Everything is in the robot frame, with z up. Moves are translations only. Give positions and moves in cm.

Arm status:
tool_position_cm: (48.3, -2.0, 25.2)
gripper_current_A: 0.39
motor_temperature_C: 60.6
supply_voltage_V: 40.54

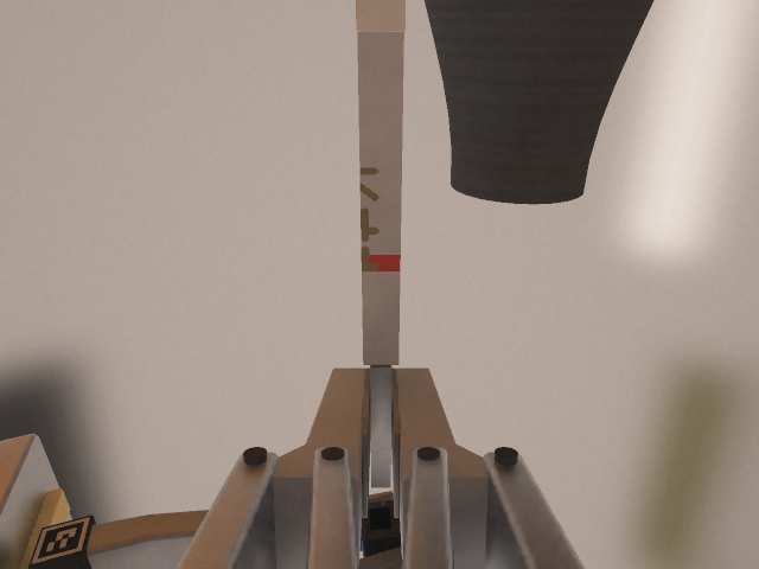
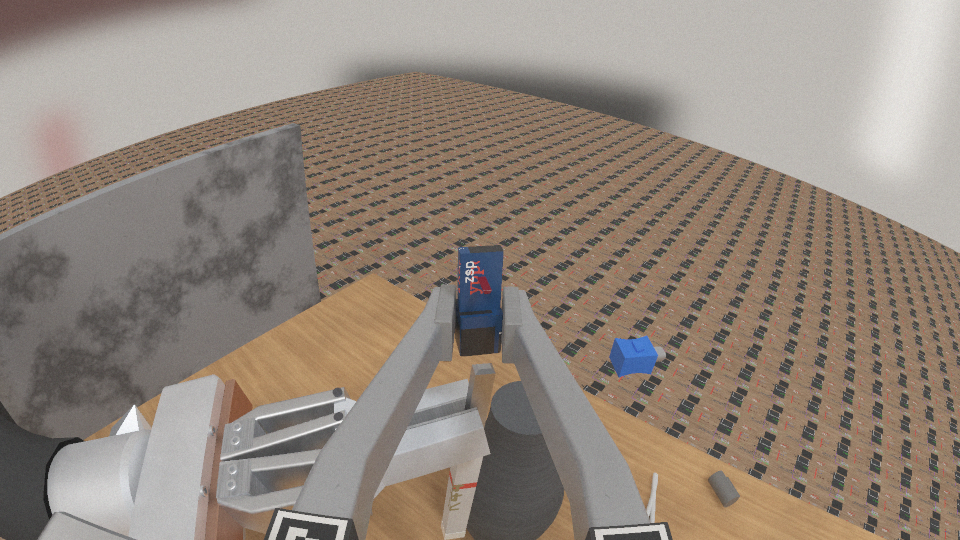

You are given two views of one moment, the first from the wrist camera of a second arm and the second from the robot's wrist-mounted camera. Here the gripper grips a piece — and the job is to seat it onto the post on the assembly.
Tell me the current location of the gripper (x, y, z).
(48.3, -2.0, 25.2)
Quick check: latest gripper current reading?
0.39 A
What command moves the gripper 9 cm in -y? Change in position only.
(0.0, -9.0, 0.0)
